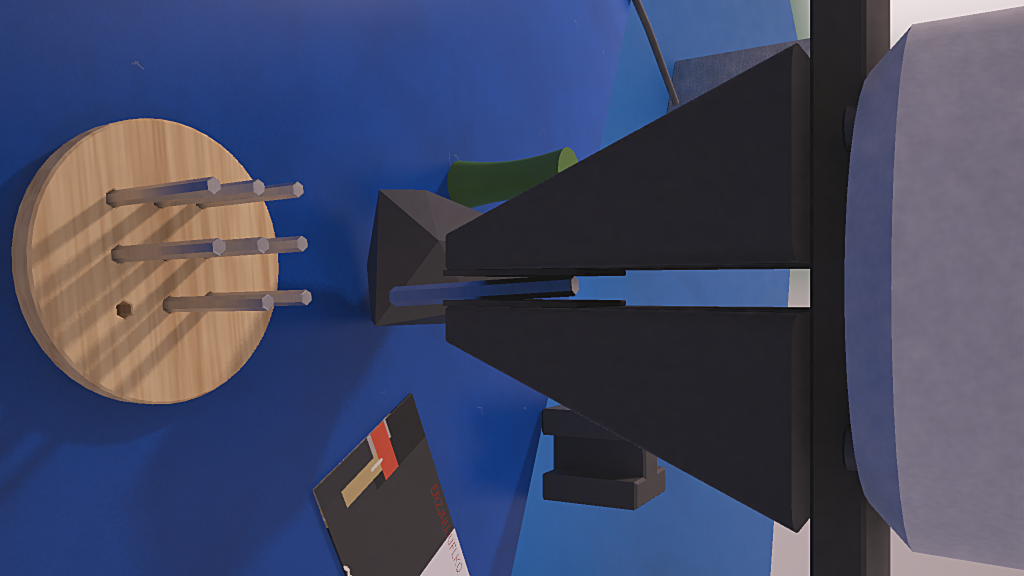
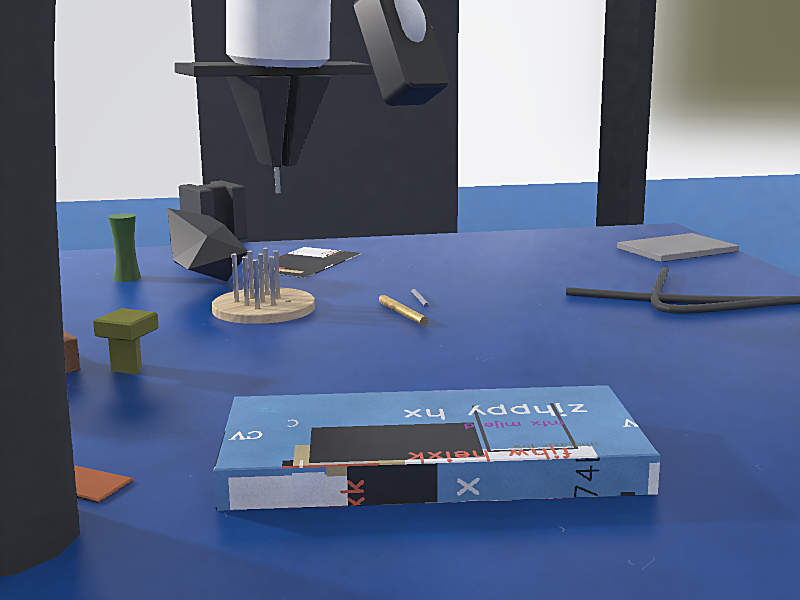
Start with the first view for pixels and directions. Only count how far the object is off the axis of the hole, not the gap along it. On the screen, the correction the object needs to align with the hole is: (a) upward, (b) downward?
(b) downward
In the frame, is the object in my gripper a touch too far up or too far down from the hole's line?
up
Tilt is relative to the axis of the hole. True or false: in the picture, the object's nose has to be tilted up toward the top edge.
True
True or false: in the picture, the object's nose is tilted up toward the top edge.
False
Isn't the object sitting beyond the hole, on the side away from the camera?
Yes
